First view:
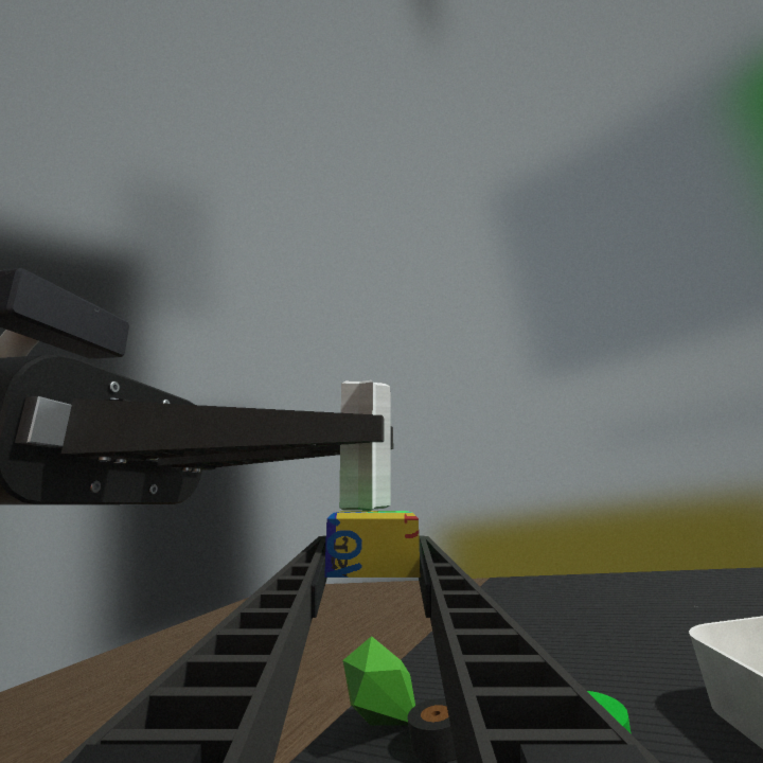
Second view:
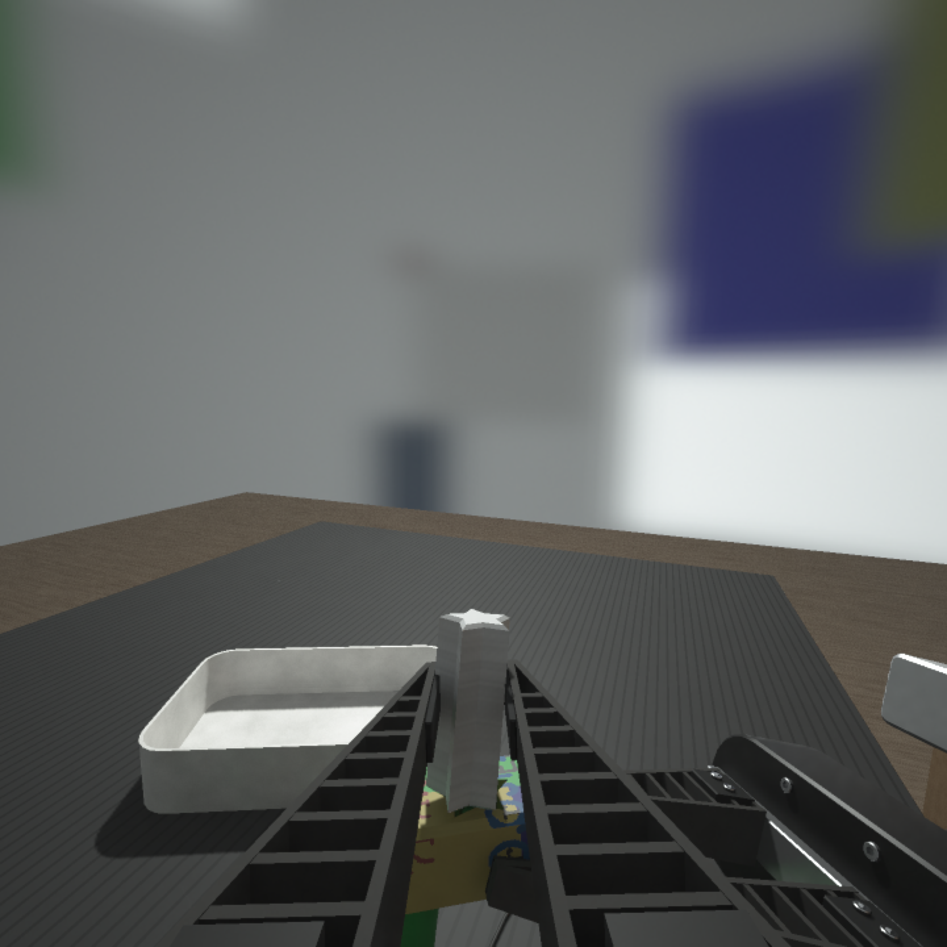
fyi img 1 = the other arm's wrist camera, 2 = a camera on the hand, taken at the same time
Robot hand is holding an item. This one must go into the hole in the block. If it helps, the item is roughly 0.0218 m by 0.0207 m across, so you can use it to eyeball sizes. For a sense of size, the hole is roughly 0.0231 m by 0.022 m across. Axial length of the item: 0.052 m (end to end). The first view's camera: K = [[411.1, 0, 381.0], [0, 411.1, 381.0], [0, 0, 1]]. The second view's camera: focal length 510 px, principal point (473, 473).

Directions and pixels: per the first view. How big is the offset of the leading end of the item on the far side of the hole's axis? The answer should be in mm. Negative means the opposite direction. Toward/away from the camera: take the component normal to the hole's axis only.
3
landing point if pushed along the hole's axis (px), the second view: (464, 798)
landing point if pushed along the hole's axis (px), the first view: (362, 511)
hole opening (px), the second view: (473, 791)
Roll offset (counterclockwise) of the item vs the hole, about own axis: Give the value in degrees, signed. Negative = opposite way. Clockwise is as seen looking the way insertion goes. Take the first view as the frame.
3
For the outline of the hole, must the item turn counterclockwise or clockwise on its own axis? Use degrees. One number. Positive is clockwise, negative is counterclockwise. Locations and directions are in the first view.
3
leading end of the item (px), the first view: (362, 508)
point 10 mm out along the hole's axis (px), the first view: (368, 485)
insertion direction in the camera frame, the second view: [0.03, 1.00, 0.01]
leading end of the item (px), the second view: (464, 794)
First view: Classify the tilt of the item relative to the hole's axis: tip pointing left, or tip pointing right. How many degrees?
0°
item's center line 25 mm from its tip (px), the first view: (363, 446)
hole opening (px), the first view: (368, 511)
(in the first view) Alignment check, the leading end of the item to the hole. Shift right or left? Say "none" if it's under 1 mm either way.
right
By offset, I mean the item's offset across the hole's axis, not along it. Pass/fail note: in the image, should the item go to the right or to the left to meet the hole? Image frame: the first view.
To the right
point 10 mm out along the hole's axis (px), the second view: (472, 758)
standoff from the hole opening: 1 mm
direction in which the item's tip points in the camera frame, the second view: [-0.08, 1.00, -0.01]
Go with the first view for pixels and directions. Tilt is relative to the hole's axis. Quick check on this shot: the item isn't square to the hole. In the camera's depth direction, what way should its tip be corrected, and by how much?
Toward the camera, 6°
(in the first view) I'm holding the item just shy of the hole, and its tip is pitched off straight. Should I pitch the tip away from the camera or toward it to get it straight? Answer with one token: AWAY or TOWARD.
TOWARD
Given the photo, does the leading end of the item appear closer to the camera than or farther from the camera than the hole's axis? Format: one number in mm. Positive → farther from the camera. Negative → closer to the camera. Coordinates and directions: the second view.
-3
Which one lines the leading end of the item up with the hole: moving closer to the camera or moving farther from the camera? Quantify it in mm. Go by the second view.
3 mm farther
